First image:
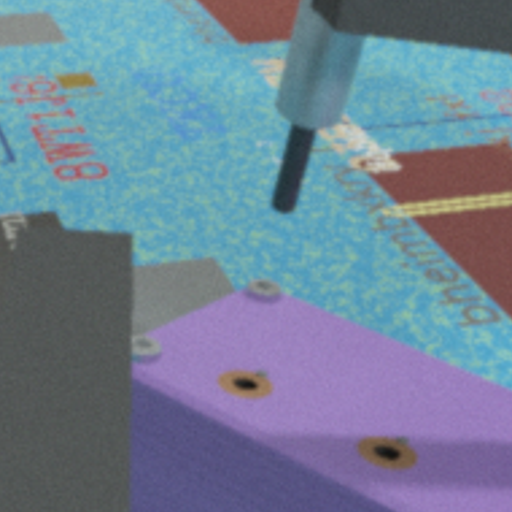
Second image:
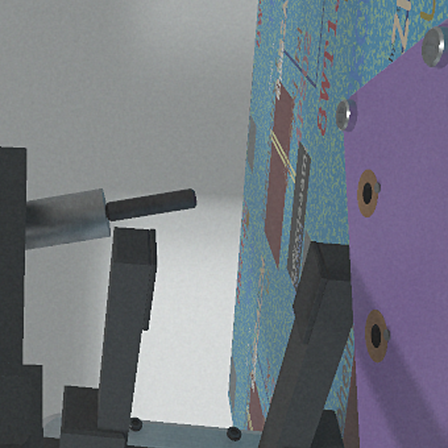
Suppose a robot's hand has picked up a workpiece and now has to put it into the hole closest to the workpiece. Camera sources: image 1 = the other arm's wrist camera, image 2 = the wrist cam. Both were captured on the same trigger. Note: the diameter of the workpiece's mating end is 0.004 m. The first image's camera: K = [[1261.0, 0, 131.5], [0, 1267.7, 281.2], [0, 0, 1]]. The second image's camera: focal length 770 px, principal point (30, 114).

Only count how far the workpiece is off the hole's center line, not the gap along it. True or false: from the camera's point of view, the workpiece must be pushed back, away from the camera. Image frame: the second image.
False
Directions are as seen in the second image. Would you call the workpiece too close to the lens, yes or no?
No
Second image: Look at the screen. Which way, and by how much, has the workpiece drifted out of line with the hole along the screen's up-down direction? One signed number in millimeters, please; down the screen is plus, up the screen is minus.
+3 mm
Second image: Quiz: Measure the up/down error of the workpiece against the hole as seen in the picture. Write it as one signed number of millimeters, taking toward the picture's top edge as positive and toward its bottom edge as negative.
-3 mm
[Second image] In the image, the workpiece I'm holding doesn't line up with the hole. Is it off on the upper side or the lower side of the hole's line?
lower
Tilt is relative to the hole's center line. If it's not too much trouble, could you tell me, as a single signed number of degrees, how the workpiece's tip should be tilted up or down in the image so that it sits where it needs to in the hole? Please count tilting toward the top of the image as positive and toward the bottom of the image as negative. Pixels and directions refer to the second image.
-14°
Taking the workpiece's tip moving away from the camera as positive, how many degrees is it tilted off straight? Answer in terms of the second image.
-9°
